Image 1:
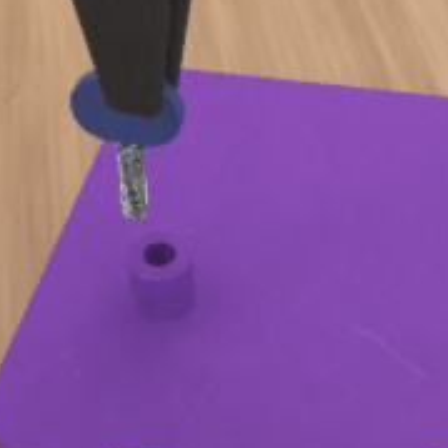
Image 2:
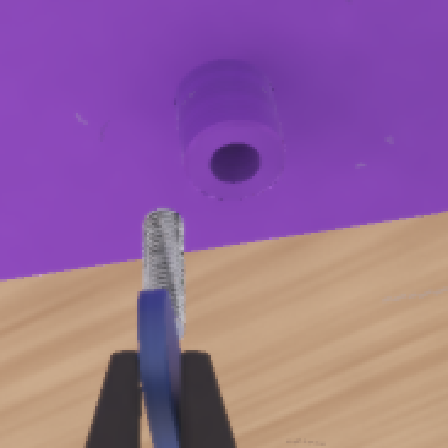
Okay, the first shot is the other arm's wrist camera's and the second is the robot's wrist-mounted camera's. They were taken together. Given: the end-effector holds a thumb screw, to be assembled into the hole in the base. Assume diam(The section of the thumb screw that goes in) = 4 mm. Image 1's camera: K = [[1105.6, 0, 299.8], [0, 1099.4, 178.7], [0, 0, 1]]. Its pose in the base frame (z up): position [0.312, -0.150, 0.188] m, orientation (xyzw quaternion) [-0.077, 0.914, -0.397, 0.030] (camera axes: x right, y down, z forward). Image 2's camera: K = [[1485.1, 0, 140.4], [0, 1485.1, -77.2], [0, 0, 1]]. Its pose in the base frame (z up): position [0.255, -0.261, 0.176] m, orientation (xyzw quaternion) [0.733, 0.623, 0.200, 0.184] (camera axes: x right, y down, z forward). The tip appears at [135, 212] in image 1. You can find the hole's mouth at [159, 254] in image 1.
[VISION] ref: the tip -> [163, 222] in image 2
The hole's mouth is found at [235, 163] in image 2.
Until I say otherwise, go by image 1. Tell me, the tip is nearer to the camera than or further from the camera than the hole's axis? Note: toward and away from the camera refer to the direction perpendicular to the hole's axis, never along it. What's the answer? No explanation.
Further
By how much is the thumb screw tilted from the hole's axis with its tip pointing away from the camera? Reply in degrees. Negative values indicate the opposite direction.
-4
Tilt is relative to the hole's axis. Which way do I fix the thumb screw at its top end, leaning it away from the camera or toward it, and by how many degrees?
Toward the camera, 4°
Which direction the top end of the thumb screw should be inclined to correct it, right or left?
It should be inclined to the left.
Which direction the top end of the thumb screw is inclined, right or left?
It is inclined to the right.
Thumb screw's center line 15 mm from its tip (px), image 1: [129, 135]
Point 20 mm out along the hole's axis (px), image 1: [147, 155]
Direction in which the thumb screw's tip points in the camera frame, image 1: [-0.03, 0.77, 0.63]
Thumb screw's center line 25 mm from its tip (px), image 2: [164, 425]
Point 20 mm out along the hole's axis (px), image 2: [263, 317]
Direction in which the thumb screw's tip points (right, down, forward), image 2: [0.01, -0.52, 0.86]
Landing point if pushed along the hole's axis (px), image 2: [163, 220]
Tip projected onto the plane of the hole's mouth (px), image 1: [135, 213]
